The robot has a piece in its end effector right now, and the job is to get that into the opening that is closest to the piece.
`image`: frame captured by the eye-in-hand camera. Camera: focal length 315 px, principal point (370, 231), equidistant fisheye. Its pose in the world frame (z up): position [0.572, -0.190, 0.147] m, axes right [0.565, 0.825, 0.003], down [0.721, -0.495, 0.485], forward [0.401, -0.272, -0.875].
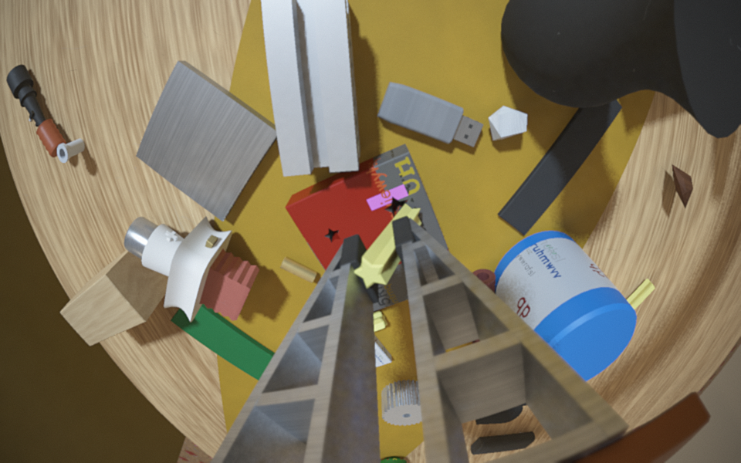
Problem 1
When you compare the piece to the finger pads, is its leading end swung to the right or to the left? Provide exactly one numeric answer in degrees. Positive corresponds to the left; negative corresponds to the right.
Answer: -17

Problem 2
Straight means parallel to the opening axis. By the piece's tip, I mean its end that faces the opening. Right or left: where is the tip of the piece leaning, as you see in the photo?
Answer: right

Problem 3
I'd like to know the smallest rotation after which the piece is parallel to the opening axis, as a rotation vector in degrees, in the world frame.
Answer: [-14, 15, 0]

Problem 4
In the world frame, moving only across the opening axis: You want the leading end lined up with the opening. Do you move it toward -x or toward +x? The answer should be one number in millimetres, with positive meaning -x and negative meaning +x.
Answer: 4.8

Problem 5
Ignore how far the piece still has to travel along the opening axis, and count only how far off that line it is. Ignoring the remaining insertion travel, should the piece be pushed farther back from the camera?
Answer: No.

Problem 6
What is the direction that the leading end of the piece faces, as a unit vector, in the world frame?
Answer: [0.26, 0.25, -0.93]

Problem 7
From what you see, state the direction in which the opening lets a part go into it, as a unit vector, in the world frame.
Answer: [0.00, 0.00, -1.00]

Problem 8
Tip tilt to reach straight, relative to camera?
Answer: 10° toward the camera.

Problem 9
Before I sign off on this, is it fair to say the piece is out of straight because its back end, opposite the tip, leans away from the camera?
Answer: No
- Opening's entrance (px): (397, 208)
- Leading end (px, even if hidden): (410, 215)
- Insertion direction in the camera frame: [0.00, -0.48, 0.87]
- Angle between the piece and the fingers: 21 deg
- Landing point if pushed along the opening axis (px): (410, 212)
